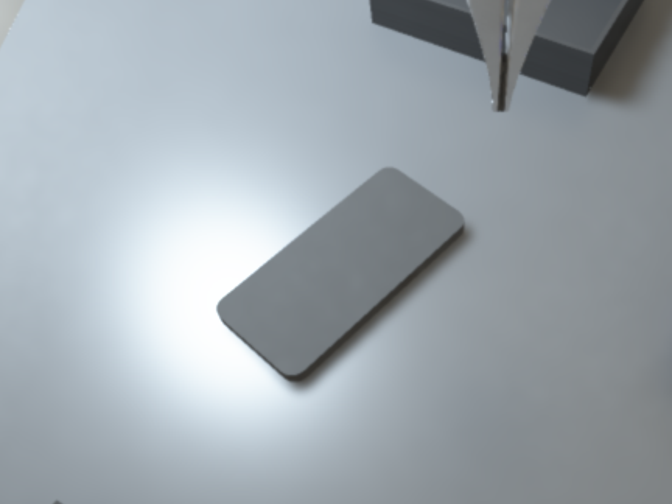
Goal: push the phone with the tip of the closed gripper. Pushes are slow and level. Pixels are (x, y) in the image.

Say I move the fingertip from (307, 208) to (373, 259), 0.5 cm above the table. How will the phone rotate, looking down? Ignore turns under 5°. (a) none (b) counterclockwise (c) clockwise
c
